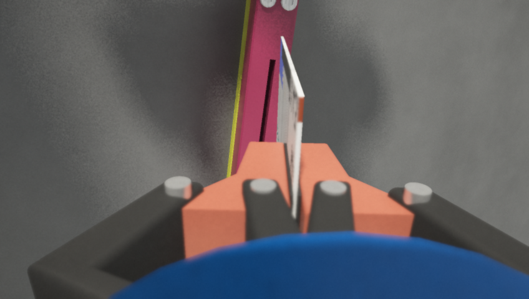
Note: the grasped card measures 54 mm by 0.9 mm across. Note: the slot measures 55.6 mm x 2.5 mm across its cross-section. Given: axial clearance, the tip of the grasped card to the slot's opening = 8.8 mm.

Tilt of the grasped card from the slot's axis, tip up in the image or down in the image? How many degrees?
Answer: 6° up

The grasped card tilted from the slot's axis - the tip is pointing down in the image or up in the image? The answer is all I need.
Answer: up

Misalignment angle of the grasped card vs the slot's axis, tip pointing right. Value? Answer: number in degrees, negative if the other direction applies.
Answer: 7

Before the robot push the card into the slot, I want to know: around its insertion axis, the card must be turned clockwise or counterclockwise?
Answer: Clockwise

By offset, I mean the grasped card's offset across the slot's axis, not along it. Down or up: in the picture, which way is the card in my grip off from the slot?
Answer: up

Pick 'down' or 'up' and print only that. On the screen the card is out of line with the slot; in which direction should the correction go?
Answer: down

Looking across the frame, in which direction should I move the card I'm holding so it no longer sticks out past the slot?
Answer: To the left.

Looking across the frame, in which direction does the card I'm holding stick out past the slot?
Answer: To the right.

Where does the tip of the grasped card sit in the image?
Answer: (279,104)

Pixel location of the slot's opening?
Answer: (264,123)

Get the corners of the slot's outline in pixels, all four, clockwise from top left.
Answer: (270,59), (275,59), (258,181), (253,180)

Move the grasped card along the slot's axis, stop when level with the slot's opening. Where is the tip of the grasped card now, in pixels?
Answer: (276,100)

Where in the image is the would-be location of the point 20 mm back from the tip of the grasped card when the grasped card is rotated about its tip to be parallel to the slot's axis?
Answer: (287,114)

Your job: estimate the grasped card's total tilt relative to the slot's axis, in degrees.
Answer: 9
